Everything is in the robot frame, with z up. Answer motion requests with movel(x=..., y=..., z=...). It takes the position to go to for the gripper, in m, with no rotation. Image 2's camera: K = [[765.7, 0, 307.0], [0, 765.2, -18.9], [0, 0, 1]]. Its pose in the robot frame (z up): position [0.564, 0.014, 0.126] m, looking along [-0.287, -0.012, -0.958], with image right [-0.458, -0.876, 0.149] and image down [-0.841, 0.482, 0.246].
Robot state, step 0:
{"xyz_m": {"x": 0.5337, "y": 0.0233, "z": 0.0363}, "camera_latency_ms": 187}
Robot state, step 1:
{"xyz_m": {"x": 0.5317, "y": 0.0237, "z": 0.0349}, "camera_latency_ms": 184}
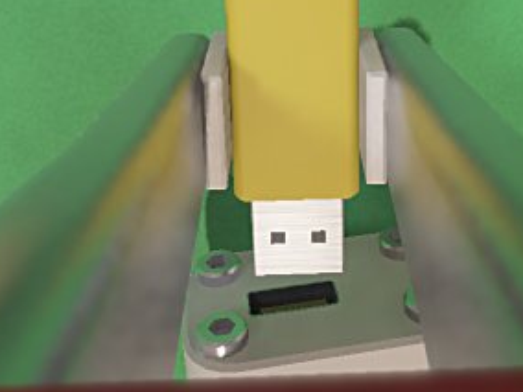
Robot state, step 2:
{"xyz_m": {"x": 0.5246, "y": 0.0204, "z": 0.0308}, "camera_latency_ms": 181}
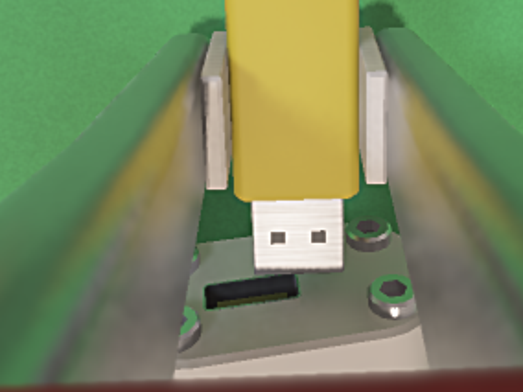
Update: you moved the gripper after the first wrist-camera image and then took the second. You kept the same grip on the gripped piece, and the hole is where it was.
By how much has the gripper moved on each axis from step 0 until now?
{"x": -0.0091, "y": -0.0029, "z": -0.0055}
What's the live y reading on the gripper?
0.0204
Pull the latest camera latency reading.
181 ms
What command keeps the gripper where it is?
movel(x=0.5246, y=0.0204, z=0.0308)
